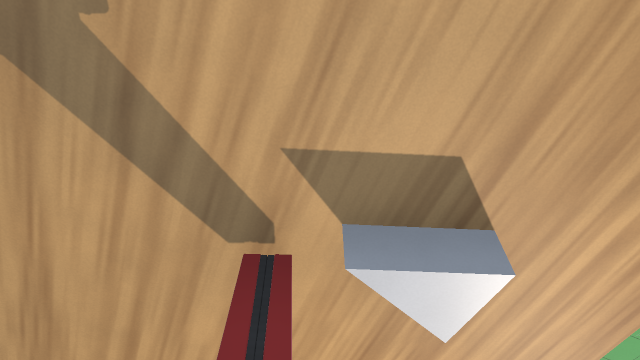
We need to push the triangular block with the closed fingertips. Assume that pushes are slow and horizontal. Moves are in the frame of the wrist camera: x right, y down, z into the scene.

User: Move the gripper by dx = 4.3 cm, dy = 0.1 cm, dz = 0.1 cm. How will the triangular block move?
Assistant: It slides, and turns clockwise by about 20° (seen from above).

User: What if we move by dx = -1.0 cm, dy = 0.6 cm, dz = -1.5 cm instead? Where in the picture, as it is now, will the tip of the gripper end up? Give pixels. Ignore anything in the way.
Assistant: (232, 291)

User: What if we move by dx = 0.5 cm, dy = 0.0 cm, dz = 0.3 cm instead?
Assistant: (283, 262)

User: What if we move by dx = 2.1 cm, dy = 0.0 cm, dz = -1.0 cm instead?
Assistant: (327, 269)

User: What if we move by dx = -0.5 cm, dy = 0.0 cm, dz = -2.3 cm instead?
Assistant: (241, 278)
